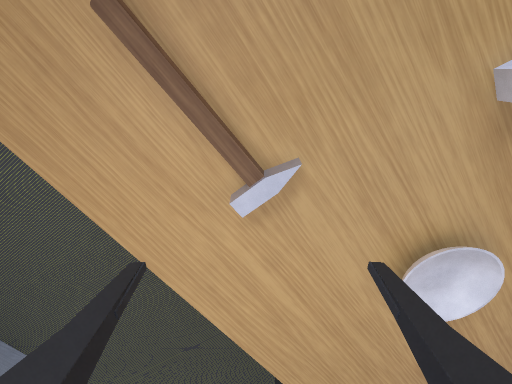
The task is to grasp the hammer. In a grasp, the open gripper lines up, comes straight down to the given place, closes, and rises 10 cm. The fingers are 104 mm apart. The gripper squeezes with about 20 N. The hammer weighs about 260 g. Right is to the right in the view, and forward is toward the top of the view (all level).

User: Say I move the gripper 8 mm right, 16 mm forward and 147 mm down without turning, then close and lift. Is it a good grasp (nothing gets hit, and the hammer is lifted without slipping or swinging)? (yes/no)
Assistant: yes

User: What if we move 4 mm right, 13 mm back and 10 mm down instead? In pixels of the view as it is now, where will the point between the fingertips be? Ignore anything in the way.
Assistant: (265, 271)

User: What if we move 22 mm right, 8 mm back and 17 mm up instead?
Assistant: (308, 308)

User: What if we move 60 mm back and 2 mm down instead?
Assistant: (256, 343)

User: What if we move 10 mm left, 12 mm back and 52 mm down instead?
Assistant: (241, 225)

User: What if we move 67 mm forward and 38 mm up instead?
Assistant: (257, 148)

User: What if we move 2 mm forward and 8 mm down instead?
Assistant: (256, 251)

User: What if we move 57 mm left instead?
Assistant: (136, 264)

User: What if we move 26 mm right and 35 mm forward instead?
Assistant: (319, 198)
